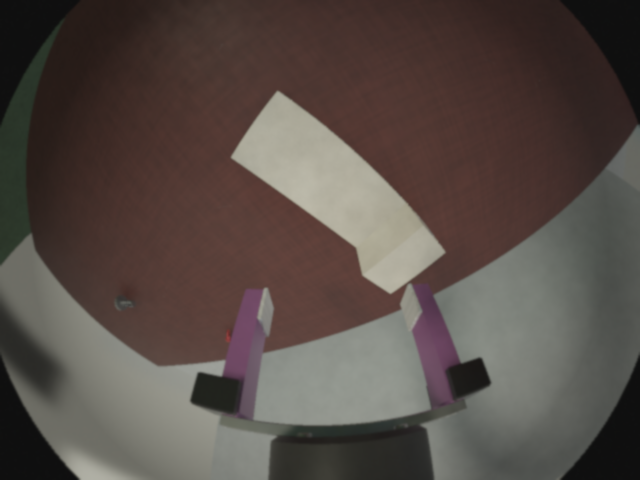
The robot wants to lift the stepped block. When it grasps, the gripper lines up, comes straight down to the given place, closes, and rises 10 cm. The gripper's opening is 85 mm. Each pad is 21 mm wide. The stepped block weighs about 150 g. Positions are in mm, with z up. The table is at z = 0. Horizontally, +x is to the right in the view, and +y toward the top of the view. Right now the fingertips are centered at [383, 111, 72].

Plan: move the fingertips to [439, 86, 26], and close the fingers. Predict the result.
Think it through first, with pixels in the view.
Open fingertips: [349, 275] and [436, 270]
Their height above the table: 26 mm
Way in: clear.
The fingers overlap it by 18 mm from their tips.
They meet a corner or a slope.
That's too steep for friction to hold.
Answer: It slips out as the fingers close.

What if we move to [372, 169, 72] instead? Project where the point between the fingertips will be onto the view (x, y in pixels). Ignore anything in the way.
[322, 214]

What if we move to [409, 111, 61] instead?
[376, 283]

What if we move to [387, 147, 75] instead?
[351, 256]

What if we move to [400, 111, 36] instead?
[358, 259]

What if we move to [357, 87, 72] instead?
[299, 319]

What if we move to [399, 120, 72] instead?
[367, 288]

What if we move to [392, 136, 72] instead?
[359, 267]

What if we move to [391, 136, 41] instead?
[349, 236]
